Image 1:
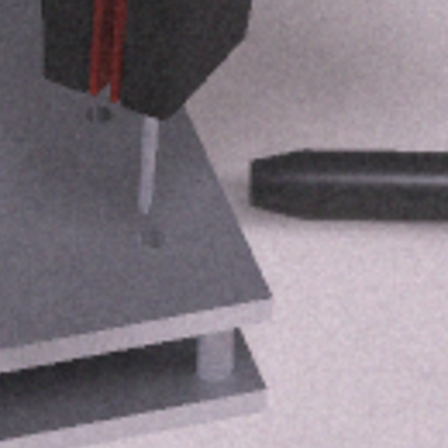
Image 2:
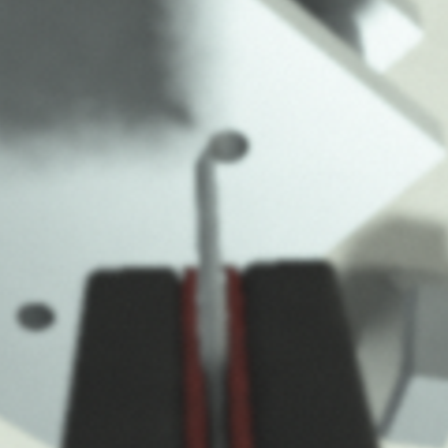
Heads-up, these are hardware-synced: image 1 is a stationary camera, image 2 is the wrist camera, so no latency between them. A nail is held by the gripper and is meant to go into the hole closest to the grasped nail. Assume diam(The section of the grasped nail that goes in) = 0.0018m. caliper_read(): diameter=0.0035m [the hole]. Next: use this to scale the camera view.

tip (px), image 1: (143, 217)
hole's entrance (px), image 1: (152, 239)
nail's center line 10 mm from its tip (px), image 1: (148, 153)
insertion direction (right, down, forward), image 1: [0.05, 0.75, 0.66]
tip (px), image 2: (204, 149)
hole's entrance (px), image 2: (228, 147)
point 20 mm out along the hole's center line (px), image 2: (242, 317)
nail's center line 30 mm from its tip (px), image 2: (215, 387)
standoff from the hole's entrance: 0.002 m
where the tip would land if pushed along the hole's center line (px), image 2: (203, 135)
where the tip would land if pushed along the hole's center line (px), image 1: (143, 227)
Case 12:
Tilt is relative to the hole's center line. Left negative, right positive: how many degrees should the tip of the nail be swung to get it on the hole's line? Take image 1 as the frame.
2°
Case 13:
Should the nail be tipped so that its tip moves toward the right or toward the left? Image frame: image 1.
Its tip should move toward the right.
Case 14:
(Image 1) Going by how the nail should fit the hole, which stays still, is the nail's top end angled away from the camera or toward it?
The top end is angled 6 degrees away from the camera.
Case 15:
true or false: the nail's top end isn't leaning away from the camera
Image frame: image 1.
false
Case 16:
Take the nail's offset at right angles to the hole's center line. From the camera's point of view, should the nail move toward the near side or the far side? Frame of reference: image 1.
Toward the near side.
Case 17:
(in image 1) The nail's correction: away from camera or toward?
Toward the camera.
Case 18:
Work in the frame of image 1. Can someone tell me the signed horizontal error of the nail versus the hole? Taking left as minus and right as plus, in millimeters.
-1 mm
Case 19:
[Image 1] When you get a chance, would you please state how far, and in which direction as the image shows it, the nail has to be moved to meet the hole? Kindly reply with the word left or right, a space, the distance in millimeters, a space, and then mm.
right 1 mm
